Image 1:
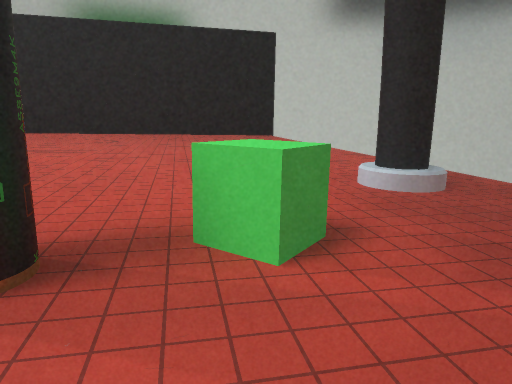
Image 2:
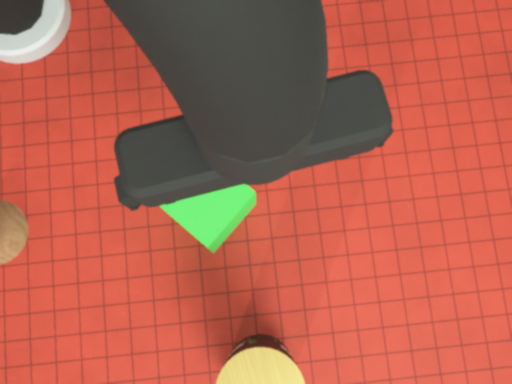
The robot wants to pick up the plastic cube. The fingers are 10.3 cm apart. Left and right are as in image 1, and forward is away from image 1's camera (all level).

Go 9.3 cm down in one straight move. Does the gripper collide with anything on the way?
Yes
